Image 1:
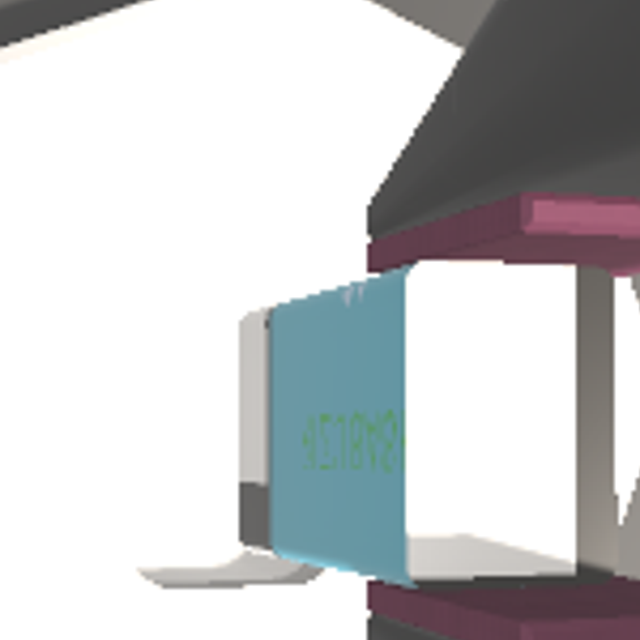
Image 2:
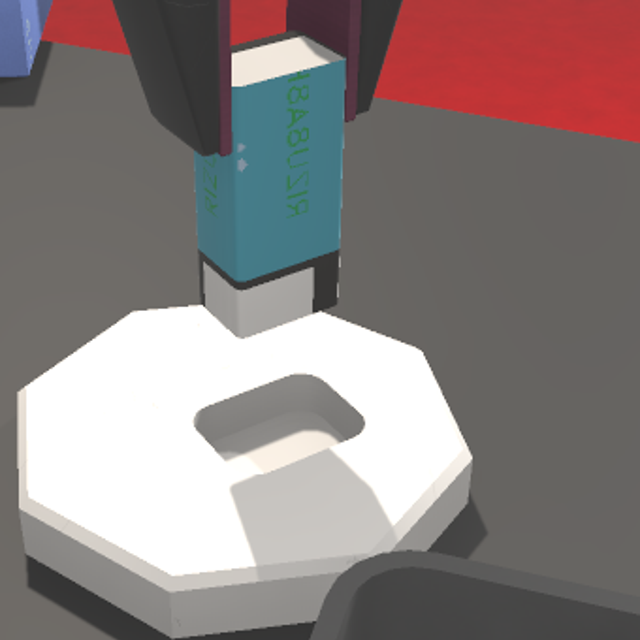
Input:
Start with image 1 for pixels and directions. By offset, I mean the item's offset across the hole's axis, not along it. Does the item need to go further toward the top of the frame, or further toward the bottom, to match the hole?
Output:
Further toward the bottom
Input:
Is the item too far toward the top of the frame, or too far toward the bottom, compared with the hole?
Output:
Too far toward the top
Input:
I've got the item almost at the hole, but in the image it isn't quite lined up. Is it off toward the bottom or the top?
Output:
top
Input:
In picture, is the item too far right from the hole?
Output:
Yes
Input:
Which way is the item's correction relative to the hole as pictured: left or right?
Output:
Left
